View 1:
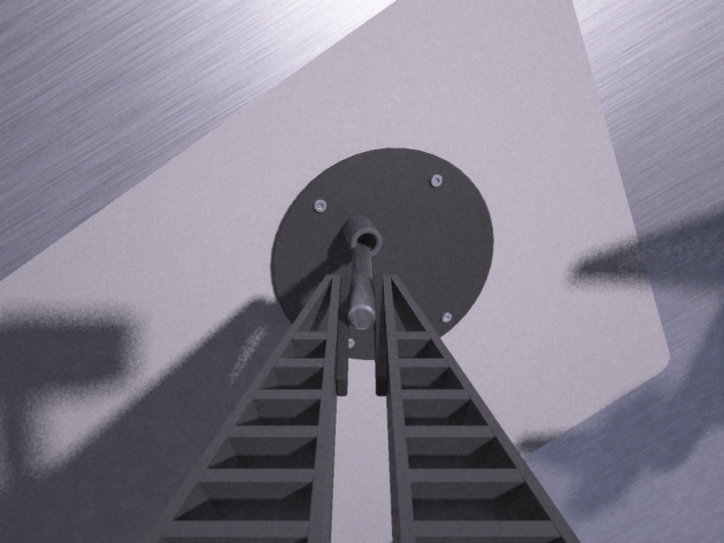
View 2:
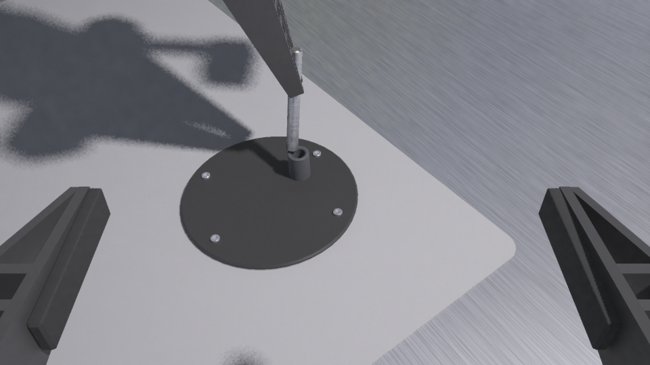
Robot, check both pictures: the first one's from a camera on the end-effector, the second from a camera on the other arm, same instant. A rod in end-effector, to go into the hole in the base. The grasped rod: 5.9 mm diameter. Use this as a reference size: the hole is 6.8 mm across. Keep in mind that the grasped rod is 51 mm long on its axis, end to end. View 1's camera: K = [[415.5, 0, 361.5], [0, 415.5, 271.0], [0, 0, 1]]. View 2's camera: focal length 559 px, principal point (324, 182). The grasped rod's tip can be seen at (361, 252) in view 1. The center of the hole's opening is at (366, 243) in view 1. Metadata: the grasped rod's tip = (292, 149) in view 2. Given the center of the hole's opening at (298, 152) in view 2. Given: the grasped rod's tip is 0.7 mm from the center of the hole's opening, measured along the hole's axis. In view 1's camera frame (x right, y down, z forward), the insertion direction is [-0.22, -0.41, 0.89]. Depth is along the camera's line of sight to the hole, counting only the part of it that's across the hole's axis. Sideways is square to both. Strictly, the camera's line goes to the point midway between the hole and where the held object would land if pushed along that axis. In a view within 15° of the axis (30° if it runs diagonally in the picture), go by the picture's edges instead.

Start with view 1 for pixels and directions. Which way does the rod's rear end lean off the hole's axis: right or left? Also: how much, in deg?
8 degrees left
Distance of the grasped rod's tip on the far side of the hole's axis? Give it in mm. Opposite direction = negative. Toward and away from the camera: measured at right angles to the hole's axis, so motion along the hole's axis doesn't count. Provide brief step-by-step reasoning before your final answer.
View 1: tip at (361, 252), hole at (366, 243)
View 2: tip at (292, 149), hole at (298, 152)
Let g be the gap along the axis, d the offset away from view 1's camera, and s the offset to the right in view 1
s ≈ -3.0 mm
In view 1 it looks 1.5 mm out along the axis: 0.42 g + 0.91 d + 0.02 s = 1.5
In view 2 it looks 1.9 mm out along the axis: 0.73 g - 0.33 d - 0.6 s = 1.9
Solving: g = 0.8 mm, d = 1.4 mm
Answer: +1.4
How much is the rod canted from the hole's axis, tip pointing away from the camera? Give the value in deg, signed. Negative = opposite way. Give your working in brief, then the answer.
Tip at (361, 252)
50 mm back along its center line: (361, 315)
If it were straight, that would be at (410, 336)
The difference has a component of 38.7 px towards the camera
At about 3.75 px/mm, that's 38.7 / 3.75 = 10.3 mm
Its rear end leans asin(10.3 / 50) = 12° that way, so its tip points away from the camera
Answer: +12
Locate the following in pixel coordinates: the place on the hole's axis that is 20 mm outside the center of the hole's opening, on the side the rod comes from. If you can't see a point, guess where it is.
(382, 268)
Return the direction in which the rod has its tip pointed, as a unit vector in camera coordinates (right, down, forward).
[0.00, -0.31, 0.95]
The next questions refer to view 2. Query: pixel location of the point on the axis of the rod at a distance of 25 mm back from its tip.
(293, 103)
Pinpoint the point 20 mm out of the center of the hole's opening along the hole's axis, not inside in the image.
(295, 121)
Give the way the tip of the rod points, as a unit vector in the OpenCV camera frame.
[-0.06, 0.83, 0.55]
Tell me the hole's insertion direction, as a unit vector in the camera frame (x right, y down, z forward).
[0.03, 0.69, 0.72]
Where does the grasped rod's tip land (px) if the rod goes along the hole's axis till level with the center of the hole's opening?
(292, 150)
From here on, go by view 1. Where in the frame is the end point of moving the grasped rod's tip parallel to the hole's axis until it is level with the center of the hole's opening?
(361, 252)
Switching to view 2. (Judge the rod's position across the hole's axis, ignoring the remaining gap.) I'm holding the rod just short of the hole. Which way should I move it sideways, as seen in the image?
Right.
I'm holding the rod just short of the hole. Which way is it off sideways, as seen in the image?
Left.
